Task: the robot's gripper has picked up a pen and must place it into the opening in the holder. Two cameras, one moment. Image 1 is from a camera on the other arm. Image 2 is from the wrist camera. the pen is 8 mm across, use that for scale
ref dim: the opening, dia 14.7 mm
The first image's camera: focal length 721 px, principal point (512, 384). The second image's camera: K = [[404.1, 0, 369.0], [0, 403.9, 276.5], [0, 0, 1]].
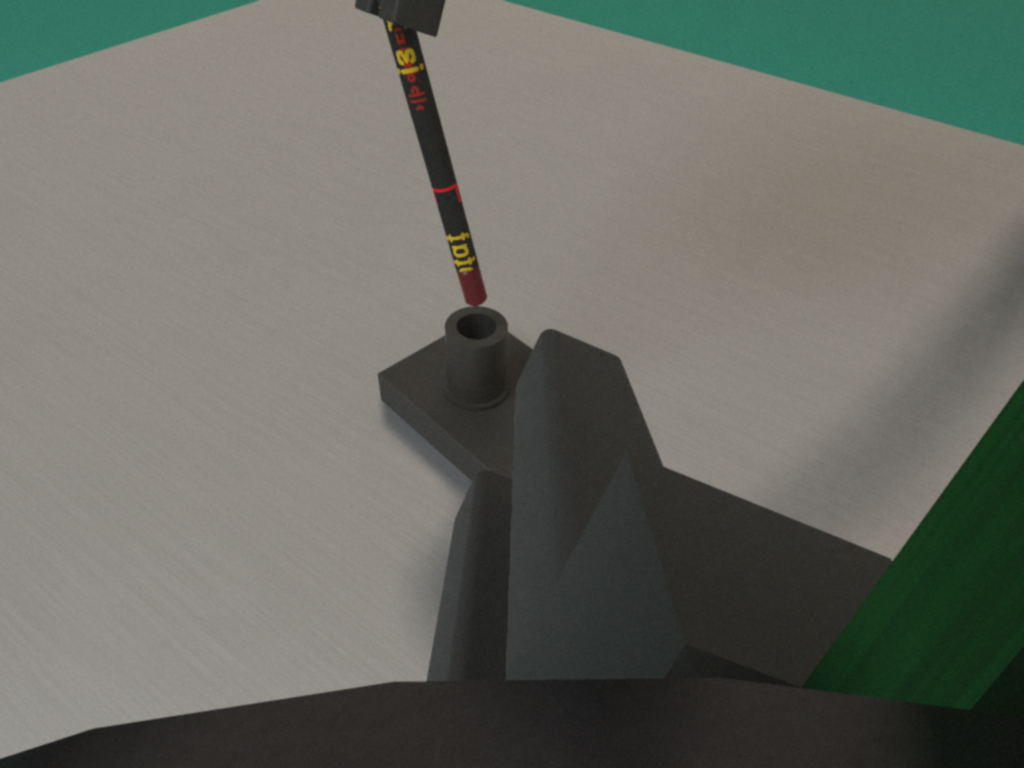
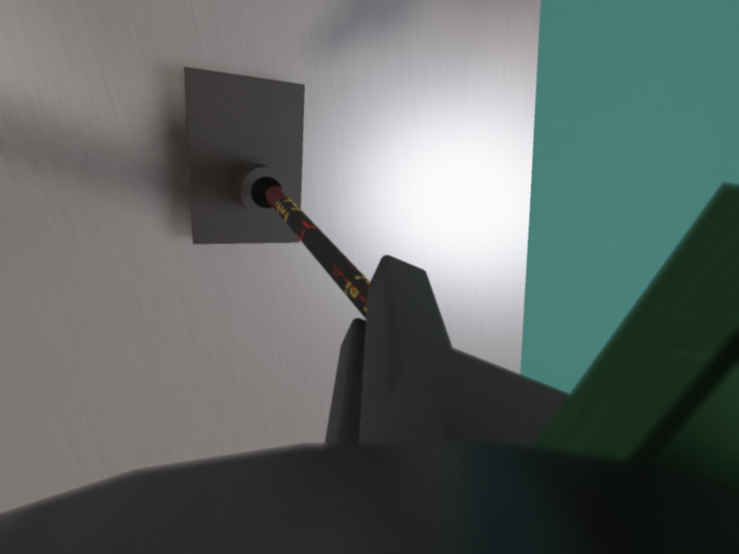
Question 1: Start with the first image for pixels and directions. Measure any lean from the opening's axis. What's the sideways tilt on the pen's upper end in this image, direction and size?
Left, 13°

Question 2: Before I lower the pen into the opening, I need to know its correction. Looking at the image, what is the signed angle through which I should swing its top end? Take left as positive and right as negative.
-13°

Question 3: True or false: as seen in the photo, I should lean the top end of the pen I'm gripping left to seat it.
False

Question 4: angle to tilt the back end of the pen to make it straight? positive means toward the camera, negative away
+5°

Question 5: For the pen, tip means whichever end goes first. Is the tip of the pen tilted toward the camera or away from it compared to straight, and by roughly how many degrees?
Toward the camera, 5°

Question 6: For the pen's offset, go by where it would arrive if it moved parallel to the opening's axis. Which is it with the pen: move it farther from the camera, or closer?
Move it farther from the camera, 1.1 mm.
